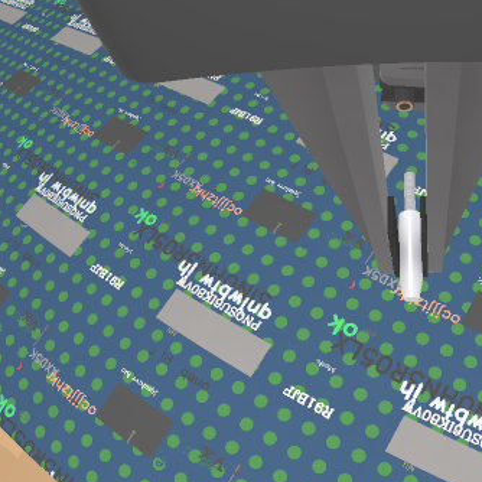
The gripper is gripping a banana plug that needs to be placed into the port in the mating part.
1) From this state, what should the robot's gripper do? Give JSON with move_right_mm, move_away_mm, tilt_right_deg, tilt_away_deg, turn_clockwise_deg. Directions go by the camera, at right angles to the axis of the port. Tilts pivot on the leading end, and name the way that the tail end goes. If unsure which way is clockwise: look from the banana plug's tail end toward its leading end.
{"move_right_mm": -1.6, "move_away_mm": -2.8, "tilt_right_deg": 0, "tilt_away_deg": 1, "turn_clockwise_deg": 0}
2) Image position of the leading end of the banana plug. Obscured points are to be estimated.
[409, 173]
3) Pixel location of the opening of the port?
[404, 106]
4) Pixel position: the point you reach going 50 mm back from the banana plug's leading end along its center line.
[411, 298]
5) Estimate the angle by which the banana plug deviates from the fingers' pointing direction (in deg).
90 deg
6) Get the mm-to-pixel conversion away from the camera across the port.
1.5
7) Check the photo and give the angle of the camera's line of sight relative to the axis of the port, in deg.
53 deg
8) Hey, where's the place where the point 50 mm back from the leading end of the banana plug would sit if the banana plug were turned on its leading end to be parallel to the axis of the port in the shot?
[412, 299]
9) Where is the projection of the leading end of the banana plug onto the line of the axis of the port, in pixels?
[405, 169]
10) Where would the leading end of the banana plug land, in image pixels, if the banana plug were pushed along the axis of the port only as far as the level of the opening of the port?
[408, 110]
